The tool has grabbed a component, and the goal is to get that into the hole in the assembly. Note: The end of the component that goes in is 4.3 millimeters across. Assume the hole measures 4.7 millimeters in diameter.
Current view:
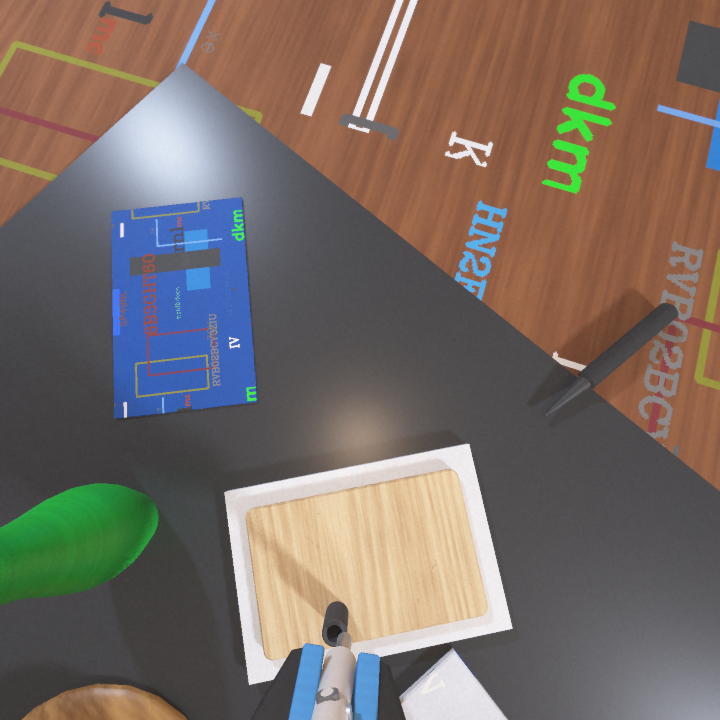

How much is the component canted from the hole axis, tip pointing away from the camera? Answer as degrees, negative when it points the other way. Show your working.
If it were straight, the component would be seen about 23° from end-on
It's seen about 23° from end-on
Its back end leans 23 - 23 = 0°
Answer: 0

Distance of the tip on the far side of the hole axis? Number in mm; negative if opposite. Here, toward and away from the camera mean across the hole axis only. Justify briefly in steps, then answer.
Tip at [344, 639], hole at [334, 633]
Gap along the axis ≈ 2.9 mm
Pushed straight in, it lands at [344, 635]
Its miss has a component of 0.4 px further from the camera
Scale that way ≈ 3.71 px/mm
Offset = 0.4 / 3.71 = 0.1 mm
Answer: +0.1

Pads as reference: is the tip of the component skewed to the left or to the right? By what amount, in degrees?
3° right

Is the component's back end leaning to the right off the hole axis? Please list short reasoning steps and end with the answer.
Tip at [344, 639]
30 mm back along its center line: [333, 702]
If it were straight, that would be at [339, 702]
The difference has a component of 6.4 px to the left
At about 4.54 px/mm, that's 6.4 / 4.54 = 1.4 mm
Its back end leans asin(1.4 / 30) = 3° that way, so its tip points to the right
Answer: no
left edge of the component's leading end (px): [337, 638]
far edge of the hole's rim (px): [333, 642]
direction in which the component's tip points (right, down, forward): [0.05, 0.18, 0.98]
